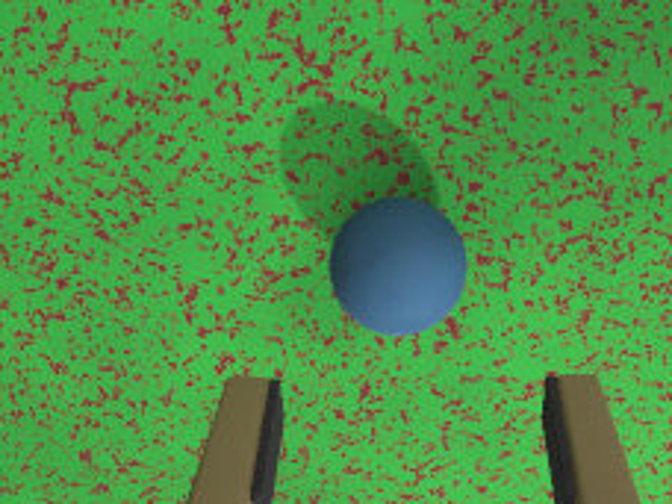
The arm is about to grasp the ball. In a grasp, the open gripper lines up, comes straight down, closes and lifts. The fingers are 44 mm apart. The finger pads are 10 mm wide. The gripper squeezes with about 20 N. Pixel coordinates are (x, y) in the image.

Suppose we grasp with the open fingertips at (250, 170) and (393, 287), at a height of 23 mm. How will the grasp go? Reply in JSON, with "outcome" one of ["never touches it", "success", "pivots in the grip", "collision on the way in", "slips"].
{"outcome": "collision on the way in"}
